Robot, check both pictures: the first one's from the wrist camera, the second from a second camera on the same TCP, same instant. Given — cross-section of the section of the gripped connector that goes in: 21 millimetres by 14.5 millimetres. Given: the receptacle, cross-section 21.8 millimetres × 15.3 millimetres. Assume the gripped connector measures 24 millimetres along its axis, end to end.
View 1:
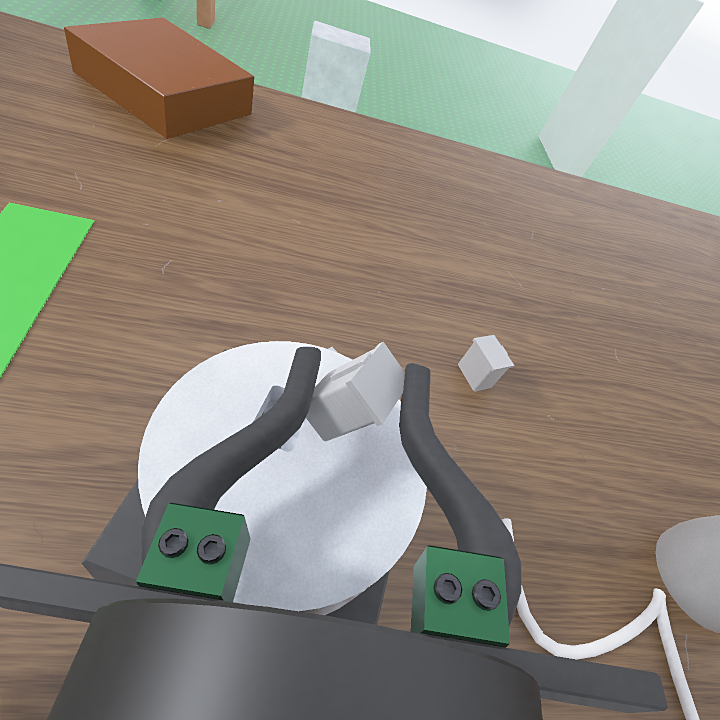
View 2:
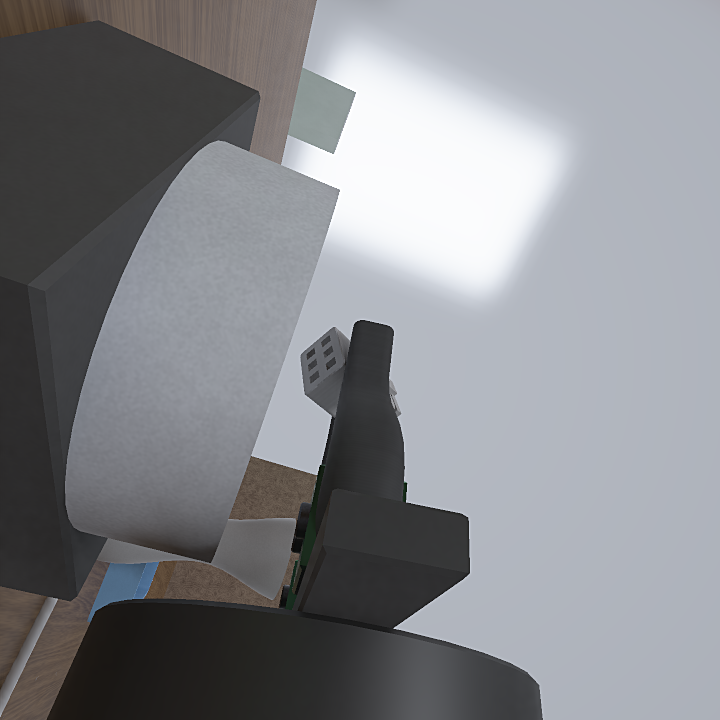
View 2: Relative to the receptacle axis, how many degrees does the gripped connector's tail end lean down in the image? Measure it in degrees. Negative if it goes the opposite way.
20
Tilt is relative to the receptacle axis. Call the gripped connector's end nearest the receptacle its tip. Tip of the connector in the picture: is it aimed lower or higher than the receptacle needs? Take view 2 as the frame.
higher
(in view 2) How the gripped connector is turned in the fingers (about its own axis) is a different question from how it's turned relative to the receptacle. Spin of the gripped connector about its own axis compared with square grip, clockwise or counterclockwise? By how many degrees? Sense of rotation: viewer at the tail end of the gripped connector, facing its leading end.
clockwise, 26 deg
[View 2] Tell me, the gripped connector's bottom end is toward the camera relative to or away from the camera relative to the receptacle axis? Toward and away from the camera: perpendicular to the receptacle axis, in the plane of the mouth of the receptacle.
away
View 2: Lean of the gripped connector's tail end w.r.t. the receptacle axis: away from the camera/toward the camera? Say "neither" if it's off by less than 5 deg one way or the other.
away
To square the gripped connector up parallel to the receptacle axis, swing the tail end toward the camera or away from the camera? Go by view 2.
toward
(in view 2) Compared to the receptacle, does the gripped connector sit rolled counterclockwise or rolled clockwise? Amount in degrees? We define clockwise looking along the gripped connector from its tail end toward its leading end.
clockwise, 16 deg
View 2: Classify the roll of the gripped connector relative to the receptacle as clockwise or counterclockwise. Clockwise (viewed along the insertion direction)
clockwise
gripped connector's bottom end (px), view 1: [327, 405]
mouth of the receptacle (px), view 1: [281, 417]
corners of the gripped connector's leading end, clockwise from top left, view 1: [329, 370], [354, 404], [324, 443], [296, 406]
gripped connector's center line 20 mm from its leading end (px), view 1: [372, 385]
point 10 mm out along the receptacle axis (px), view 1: [286, 401]
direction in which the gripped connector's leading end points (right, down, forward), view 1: [-0.70, 0.36, 0.62]
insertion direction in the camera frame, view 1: [-0.26, 0.59, 0.76]
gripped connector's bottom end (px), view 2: [320, 358]
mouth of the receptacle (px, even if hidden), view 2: [293, 320]
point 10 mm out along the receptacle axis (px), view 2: [330, 334]
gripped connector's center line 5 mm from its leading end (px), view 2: [332, 368]
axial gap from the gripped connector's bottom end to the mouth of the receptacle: 11 mm
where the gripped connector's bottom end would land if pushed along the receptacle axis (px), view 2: [283, 345]
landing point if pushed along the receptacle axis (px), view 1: [320, 421]
